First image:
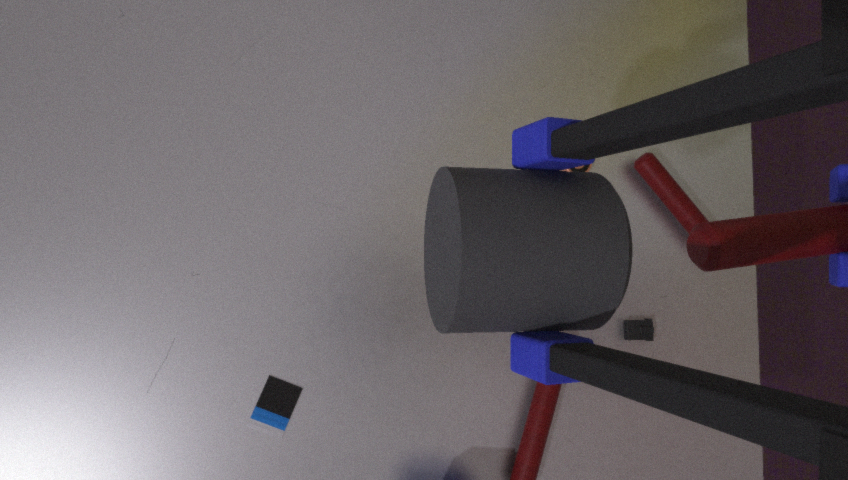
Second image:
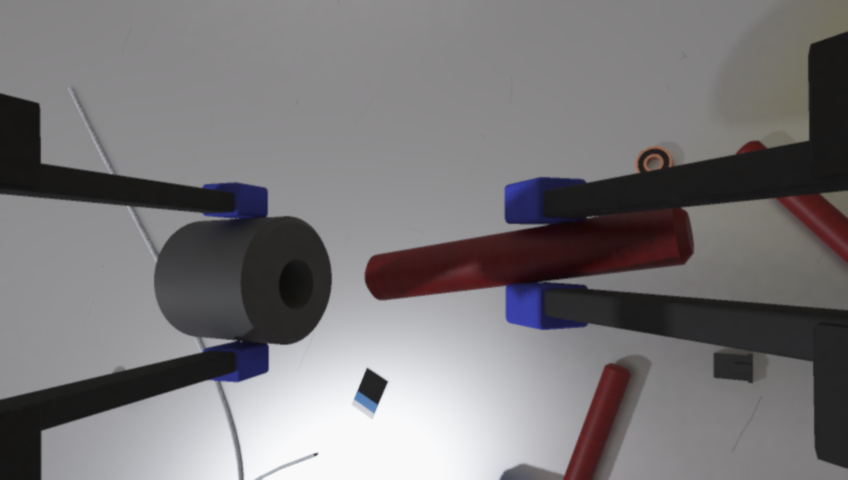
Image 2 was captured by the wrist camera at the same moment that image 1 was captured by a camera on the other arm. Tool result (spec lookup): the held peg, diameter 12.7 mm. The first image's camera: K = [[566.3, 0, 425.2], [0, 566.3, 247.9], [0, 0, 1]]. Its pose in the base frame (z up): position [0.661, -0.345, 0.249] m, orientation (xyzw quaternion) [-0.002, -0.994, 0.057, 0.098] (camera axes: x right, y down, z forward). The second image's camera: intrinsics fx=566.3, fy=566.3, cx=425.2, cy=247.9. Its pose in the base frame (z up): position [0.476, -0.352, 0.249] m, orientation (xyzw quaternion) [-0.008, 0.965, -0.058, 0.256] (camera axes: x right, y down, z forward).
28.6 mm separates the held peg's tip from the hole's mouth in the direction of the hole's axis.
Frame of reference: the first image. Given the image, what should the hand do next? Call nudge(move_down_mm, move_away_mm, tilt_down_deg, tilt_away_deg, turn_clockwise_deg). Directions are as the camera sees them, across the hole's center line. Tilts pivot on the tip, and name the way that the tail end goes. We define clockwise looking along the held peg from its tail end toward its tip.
nudge(2.2, 0.9, 7, 2, 0)
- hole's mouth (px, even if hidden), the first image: (592, 256)
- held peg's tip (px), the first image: (697, 248)
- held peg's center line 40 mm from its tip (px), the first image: (831, 230)
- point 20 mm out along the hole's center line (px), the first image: (664, 256)
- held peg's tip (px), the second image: (374, 278)
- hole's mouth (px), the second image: (296, 284)
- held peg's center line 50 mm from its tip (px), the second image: (550, 252)
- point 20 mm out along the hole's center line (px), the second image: (350, 285)
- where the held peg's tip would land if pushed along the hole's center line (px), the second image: (294, 277)
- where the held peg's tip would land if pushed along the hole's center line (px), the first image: (594, 247)
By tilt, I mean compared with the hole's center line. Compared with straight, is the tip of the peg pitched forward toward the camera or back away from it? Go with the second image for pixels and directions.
The tip is pitched back away from the camera.
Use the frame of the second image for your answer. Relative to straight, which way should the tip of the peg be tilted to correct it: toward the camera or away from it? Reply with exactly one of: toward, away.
toward
